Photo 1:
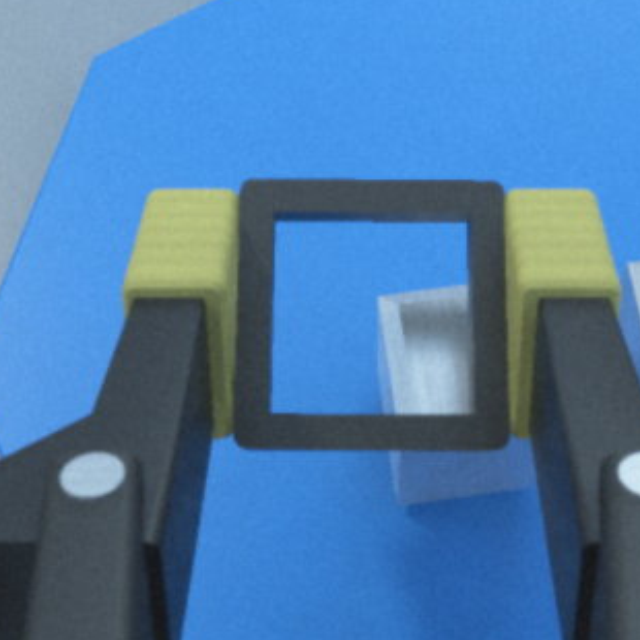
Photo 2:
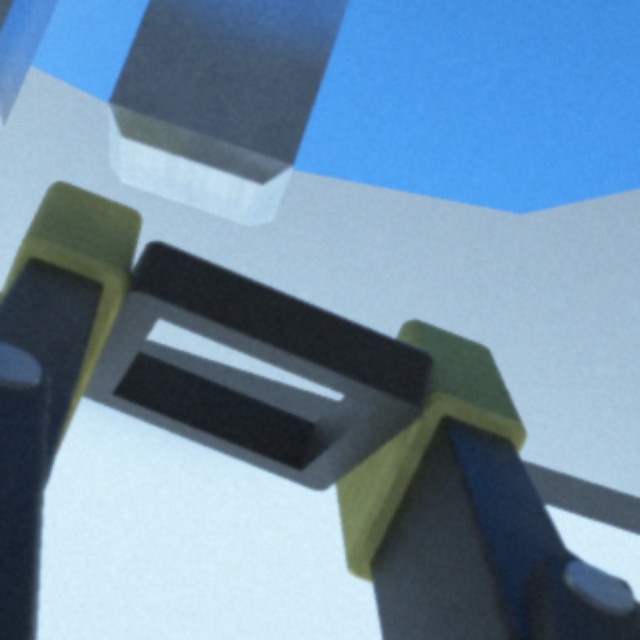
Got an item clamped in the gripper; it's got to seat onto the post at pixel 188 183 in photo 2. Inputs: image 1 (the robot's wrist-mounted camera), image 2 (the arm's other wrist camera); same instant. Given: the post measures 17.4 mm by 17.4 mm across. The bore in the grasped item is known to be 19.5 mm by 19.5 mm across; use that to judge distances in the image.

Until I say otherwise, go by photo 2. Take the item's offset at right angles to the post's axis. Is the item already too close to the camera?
No
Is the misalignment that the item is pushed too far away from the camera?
Yes
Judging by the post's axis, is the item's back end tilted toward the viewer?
Yes
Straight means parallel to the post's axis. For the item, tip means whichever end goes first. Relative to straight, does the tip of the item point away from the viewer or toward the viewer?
away
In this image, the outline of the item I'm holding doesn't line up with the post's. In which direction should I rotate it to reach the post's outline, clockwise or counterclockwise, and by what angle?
Counterclockwise, 8.0°.
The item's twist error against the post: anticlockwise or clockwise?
The twist error is clockwise.
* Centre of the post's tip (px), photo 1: (467, 353)
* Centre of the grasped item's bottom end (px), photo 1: (370, 317)
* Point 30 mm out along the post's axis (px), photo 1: (487, 244)
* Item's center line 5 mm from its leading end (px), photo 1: (372, 311)
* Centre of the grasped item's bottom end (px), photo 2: (251, 350)
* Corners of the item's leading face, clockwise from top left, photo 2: (150, 234), (441, 355), (334, 445), (90, 345)
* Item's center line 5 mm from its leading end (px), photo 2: (235, 399)
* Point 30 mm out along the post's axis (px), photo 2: (73, 497)
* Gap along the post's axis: 12.8 mm
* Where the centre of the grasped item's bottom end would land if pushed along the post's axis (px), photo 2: (294, 222)
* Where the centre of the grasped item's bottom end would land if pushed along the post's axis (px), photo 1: (371, 358)
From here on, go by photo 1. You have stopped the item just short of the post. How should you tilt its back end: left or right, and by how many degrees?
Left, 3.0°
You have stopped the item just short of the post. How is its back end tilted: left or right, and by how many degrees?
Right, 3.0°
